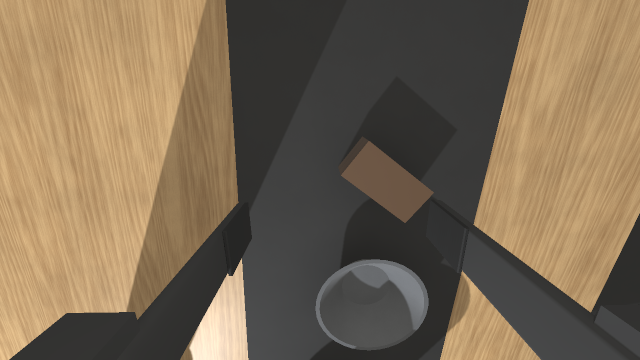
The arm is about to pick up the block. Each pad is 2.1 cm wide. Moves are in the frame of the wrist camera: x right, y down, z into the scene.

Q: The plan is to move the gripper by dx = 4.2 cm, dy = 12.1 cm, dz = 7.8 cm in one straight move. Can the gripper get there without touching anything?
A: Yes.

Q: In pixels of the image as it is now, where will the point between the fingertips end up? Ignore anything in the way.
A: (380, 346)

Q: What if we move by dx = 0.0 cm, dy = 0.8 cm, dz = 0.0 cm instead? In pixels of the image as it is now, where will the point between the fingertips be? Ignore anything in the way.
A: (339, 233)

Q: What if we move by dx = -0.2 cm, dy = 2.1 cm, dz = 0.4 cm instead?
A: (335, 257)

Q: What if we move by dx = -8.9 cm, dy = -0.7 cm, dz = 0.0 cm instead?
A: (170, 206)

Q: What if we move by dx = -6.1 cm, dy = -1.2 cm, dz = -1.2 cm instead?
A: (214, 198)
